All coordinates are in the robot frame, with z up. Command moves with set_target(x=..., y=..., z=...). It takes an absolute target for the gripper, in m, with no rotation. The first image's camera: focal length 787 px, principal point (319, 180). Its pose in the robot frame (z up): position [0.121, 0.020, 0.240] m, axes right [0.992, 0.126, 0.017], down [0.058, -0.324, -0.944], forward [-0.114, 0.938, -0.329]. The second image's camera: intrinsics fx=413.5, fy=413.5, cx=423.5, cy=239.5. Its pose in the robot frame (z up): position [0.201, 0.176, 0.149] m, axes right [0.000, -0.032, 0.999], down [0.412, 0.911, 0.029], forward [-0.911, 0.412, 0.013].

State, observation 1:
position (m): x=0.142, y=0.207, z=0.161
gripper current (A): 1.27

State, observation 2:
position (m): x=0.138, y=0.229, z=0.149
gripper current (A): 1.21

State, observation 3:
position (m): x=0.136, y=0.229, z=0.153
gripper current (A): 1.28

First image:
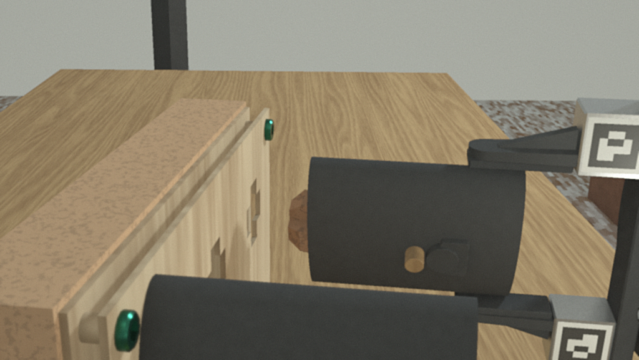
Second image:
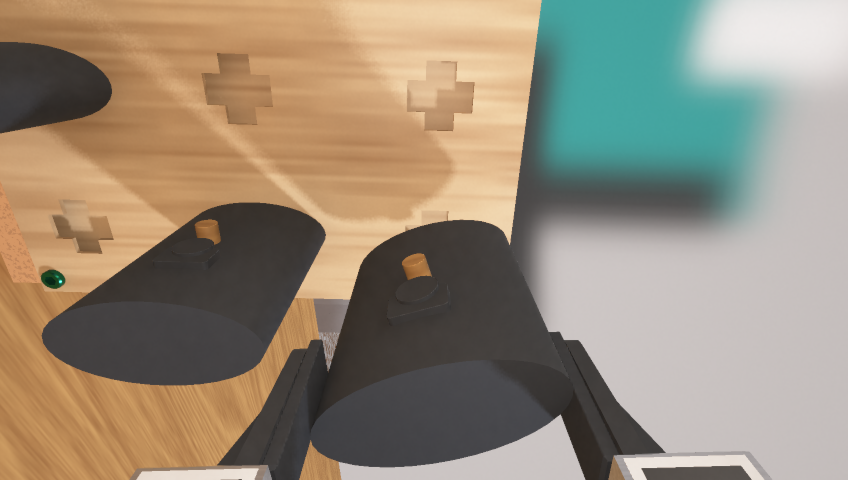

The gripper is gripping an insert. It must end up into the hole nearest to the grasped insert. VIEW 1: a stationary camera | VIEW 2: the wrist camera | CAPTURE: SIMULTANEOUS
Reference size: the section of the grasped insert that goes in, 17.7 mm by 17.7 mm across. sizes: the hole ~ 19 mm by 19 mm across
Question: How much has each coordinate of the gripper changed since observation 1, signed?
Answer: x=-0.006, y=0.022, z=-0.008

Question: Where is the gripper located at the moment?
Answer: x=0.136, y=0.229, z=0.153

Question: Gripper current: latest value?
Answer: 1.28 A

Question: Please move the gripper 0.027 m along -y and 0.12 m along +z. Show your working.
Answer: Now at x=0.136, y=0.229, z=0.153
Move by x=0.000, y=-0.027, z=0.120
x: 0.136 + 0.000 = 0.136
y: 0.229 - 0.027 = 0.202
z: 0.153 + 0.120 = 0.273
=> set_target(x=0.136, y=0.202, z=0.273)

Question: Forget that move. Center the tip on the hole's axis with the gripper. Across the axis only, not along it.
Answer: set_target(x=0.136, y=0.230, z=0.154)
